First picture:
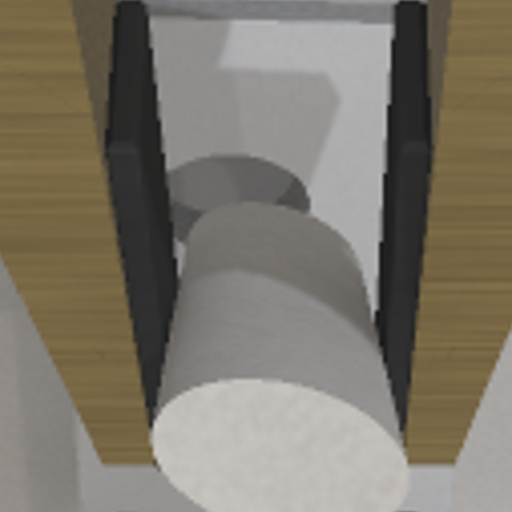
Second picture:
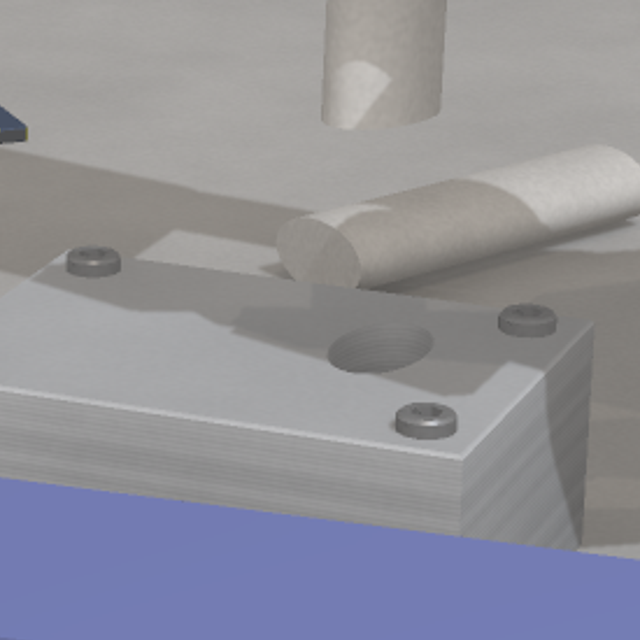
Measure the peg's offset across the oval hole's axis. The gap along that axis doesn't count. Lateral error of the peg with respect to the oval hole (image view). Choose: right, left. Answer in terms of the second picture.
Left
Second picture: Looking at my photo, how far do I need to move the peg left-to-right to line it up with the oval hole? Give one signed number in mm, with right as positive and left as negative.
+1 mm
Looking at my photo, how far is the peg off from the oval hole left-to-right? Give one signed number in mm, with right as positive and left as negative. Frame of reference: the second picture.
-1 mm
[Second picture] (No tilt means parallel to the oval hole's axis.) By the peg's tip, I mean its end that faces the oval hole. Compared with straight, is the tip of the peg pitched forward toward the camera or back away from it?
The tip is pitched forward toward the camera.
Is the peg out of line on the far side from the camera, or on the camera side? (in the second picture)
On the camera side, 3 mm.
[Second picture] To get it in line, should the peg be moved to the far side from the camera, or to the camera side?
To the far side from the camera, 3 mm.
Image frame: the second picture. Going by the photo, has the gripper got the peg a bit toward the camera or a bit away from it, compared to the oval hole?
A bit toward the camera, 3 mm.
